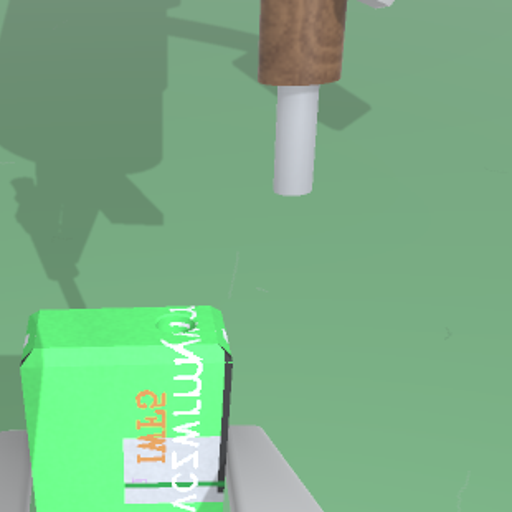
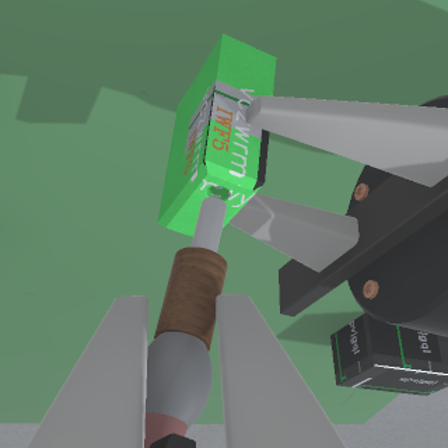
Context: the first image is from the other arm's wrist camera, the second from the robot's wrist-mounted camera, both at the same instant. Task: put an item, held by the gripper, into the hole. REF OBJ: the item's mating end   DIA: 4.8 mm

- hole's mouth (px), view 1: [175, 323]
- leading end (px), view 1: [292, 190]
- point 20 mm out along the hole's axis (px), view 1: [178, 165]
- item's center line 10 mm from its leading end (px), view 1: [297, 104]
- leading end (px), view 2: [214, 204]
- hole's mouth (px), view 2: [217, 194]
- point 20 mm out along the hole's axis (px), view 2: [207, 274]
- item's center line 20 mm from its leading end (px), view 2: [192, 298]
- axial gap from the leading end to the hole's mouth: 15 mm
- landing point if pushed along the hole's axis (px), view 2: [222, 143]
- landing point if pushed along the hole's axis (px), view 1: [281, 298]
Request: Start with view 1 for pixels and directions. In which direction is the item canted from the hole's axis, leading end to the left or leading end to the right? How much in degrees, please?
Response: right, 2°
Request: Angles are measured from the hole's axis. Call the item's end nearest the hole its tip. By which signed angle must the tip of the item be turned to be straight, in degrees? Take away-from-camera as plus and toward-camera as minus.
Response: +4°
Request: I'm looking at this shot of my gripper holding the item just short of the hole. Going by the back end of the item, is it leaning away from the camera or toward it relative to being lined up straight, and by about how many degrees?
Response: Away from the camera, 4°
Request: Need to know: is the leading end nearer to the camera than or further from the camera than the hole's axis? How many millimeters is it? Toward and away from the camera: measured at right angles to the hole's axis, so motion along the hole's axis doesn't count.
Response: further, 8 mm
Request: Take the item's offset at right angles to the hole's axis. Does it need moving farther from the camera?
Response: No.
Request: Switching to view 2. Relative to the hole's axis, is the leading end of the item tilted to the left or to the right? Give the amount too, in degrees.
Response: right, 5°
